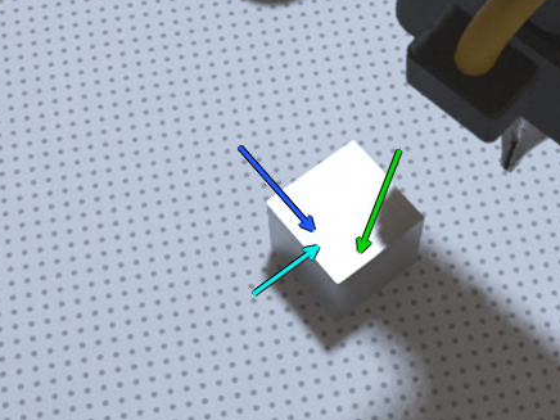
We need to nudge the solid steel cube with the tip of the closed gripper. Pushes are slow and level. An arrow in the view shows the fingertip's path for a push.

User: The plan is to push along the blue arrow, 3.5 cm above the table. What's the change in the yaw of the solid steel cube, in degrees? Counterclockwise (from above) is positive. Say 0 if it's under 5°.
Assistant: 18
